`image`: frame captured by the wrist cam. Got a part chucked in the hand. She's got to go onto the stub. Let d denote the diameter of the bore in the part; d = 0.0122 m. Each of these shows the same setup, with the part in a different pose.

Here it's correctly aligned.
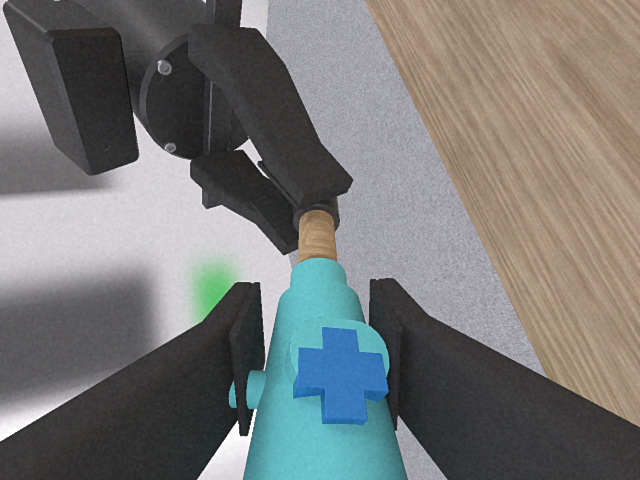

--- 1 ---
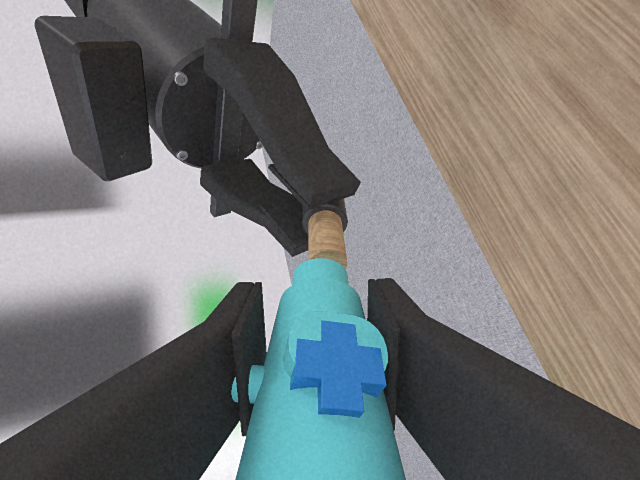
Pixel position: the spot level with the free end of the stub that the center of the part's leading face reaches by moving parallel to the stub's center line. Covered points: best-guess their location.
[319, 265]

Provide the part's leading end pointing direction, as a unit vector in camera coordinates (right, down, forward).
[0.00, -0.65, 0.76]

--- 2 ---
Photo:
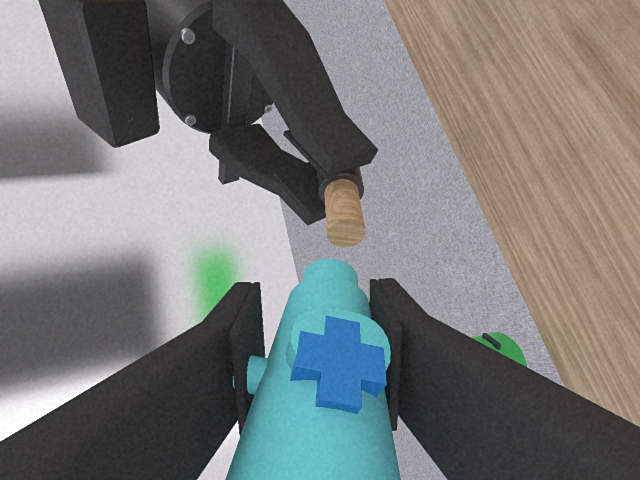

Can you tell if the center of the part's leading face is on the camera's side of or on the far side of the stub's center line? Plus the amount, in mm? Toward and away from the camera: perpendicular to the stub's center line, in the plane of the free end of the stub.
5.2 mm to the far side

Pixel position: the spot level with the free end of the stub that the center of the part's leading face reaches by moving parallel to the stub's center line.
[328, 247]

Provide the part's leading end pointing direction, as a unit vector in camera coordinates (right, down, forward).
[0.08, -0.62, 0.78]

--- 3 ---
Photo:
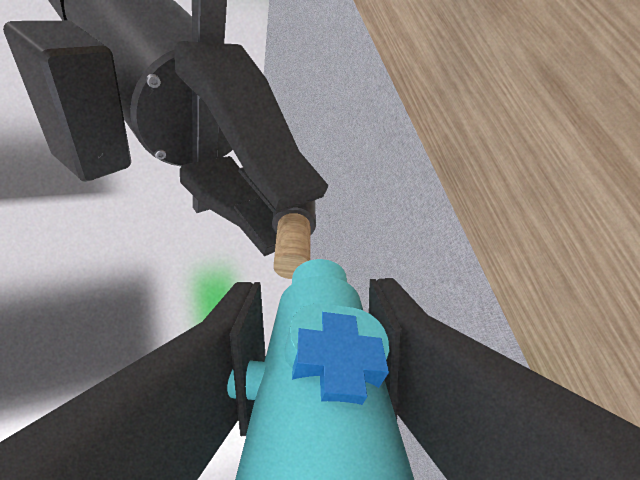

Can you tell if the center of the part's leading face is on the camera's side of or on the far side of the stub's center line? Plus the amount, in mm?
3.8 mm to the camera's side

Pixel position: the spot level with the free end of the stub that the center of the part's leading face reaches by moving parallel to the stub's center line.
[318, 259]

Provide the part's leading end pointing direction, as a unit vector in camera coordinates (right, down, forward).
[-0.02, -0.59, 0.80]

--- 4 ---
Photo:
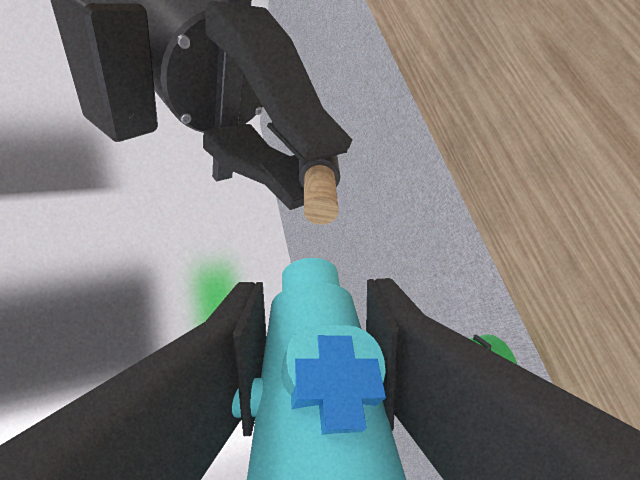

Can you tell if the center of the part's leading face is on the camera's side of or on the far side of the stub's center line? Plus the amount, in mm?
2.7 mm to the far side

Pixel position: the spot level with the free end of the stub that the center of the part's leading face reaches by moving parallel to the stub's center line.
[309, 218]

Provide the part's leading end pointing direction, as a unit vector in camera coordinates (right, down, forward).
[-0.09, -0.74, 0.67]

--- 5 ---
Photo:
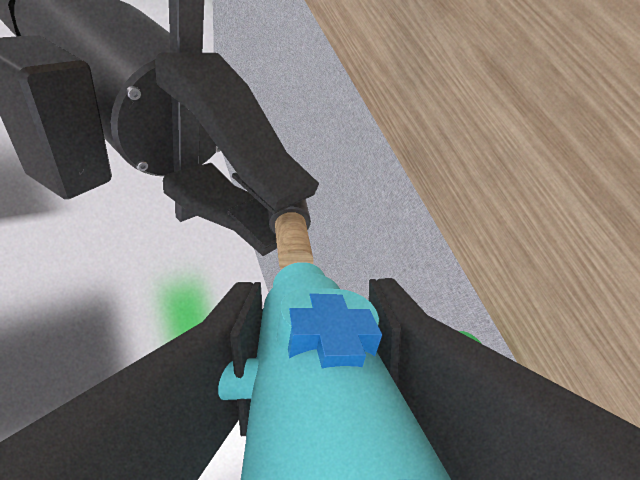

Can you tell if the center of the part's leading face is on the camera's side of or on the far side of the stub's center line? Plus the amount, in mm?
5.1 mm to the camera's side

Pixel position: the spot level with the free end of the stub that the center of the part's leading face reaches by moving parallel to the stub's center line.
[294, 252]

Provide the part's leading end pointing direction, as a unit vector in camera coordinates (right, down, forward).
[-0.18, -0.45, 0.87]

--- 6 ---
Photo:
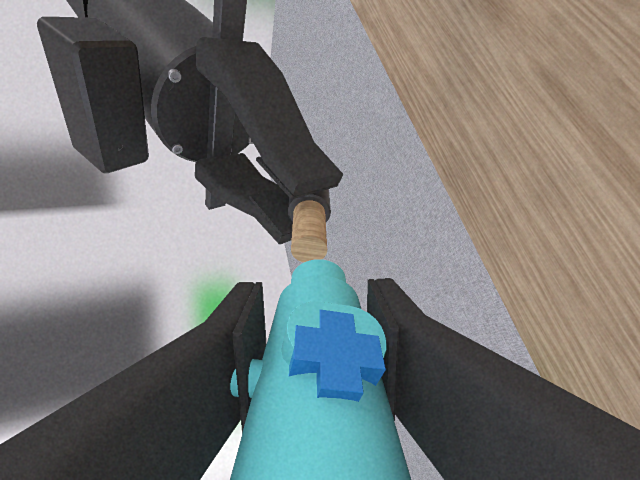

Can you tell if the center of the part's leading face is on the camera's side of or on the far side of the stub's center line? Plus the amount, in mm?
0.0 mm

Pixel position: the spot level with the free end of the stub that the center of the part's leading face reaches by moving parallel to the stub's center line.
[317, 250]

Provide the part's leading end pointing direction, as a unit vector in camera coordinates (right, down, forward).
[-0.01, -0.58, 0.82]
